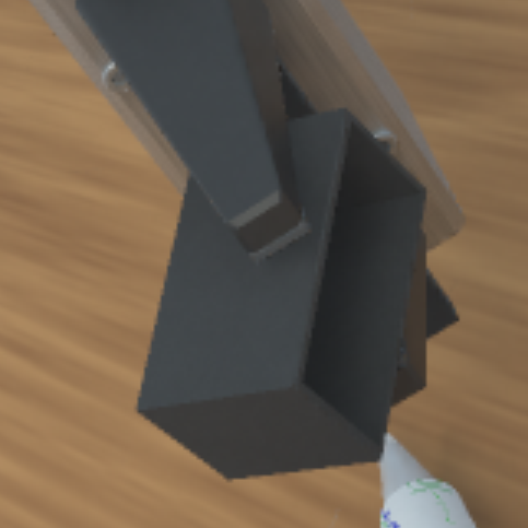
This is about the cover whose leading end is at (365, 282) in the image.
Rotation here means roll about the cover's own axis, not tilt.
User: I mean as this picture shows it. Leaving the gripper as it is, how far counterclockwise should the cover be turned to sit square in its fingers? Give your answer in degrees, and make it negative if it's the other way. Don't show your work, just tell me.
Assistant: -12
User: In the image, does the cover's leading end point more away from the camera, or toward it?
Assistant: toward
